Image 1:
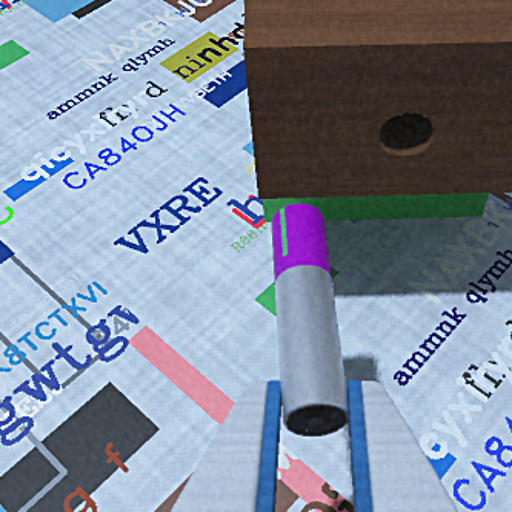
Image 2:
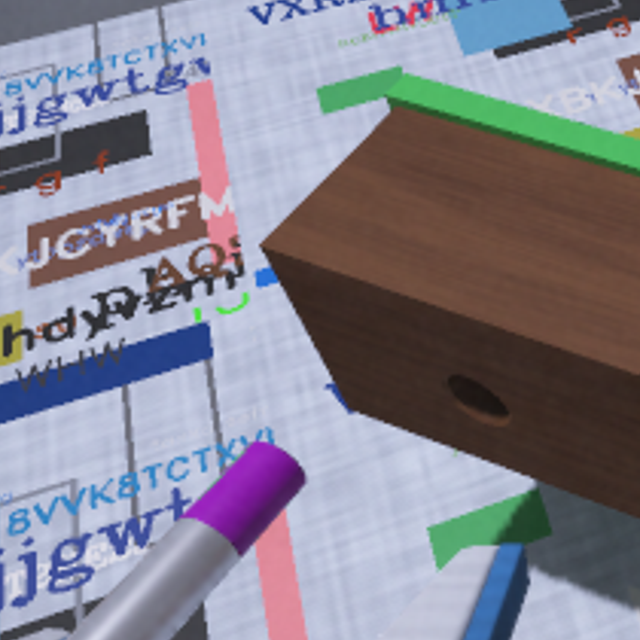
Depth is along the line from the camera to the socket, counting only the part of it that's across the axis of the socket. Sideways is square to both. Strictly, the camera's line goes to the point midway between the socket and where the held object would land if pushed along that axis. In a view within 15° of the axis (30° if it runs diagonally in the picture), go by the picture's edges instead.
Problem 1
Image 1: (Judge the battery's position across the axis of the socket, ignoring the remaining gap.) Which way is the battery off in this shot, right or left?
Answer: It's off to the left.
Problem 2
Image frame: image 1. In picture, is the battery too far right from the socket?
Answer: No
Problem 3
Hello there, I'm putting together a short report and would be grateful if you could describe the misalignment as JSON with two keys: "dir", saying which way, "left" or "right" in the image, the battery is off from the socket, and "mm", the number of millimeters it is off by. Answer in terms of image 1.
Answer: {"dir": "left", "mm": 24}
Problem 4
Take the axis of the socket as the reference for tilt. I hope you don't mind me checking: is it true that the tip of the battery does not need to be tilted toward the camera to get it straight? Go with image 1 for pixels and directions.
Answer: No
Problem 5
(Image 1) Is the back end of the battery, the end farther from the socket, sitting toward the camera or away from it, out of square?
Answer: Toward the camera
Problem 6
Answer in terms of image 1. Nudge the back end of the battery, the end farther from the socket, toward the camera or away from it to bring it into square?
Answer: Away from it
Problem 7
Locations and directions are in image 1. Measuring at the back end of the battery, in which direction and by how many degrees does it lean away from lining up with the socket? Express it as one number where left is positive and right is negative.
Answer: -3.5°
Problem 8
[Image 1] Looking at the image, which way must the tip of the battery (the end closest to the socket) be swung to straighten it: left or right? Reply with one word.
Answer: right
